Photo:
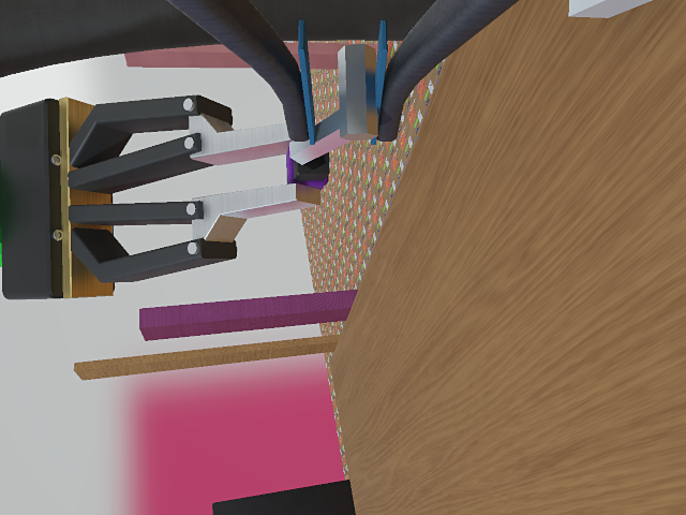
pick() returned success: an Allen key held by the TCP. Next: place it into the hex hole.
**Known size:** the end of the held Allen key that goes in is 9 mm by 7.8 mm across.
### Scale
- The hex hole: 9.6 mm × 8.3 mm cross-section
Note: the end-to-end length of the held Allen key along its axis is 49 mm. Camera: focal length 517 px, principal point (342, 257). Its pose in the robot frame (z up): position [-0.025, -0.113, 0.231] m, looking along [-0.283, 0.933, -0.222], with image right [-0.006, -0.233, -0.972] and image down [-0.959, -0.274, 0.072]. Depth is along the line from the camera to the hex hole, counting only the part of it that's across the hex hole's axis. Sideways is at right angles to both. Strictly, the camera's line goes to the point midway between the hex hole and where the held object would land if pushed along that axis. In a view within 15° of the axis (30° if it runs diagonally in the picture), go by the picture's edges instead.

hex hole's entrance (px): (313, 155)
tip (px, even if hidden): (301, 150)
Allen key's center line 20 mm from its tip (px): (322, 138)
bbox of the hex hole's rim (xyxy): [300, 142, 325, 169]
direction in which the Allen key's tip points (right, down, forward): [-0.38, -0.02, 0.93]
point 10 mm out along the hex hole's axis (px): (317, 148)
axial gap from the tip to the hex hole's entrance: 9 mm
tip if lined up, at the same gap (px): (316, 149)
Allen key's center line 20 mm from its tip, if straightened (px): (308, 133)
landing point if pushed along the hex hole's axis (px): (298, 157)
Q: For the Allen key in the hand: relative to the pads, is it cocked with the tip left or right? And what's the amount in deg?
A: 22° left
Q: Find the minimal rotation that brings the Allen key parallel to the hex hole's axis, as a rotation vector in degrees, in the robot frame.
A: [-11, -3, 4]
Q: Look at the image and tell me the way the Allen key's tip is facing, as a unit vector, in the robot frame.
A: [-0.24, 0.96, 0.16]
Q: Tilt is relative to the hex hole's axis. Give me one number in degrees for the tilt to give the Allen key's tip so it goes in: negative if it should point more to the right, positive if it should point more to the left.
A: -12°
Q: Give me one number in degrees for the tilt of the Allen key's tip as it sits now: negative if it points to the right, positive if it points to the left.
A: +12°
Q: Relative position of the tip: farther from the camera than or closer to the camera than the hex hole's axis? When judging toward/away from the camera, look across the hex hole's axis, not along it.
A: closer
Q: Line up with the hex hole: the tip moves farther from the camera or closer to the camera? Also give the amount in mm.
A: 3 mm farther
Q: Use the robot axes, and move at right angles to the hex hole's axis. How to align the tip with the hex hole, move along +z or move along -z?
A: -z
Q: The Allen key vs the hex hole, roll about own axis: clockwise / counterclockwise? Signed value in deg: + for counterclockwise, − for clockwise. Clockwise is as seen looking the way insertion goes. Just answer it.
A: 0
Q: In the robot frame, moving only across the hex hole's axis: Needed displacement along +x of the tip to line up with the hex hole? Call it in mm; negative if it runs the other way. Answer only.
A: 0
